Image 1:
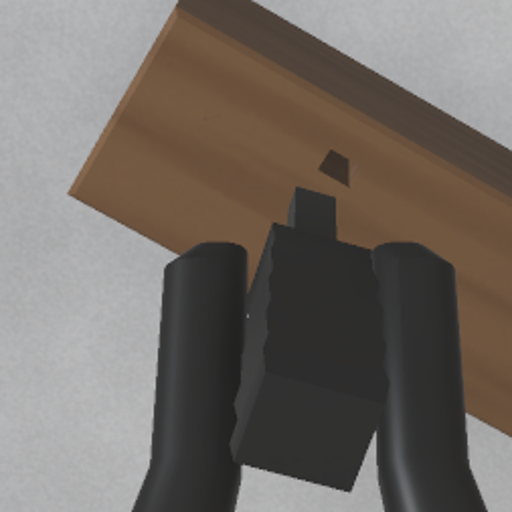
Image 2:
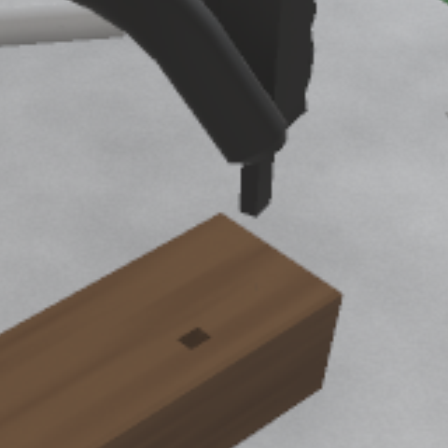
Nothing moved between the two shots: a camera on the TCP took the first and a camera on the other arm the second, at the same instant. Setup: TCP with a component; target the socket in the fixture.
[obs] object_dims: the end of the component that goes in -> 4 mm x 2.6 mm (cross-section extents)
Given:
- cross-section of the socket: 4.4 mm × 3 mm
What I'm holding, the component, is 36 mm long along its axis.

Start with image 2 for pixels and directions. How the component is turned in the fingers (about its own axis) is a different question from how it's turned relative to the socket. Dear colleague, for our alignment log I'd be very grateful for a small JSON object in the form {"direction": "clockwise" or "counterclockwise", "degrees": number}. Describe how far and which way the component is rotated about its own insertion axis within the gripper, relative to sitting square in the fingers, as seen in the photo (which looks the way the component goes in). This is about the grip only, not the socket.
{"direction": "clockwise", "degrees": 17}
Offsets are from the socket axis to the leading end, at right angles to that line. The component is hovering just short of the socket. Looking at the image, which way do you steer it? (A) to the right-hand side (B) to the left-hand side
B
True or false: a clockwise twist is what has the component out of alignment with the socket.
False
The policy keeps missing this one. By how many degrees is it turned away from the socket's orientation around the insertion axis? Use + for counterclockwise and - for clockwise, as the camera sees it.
13°
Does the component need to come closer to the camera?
Yes.
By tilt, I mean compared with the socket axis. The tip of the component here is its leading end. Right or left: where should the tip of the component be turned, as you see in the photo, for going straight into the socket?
left
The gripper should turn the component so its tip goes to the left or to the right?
So the tip goes to the left.
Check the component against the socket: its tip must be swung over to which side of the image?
Left
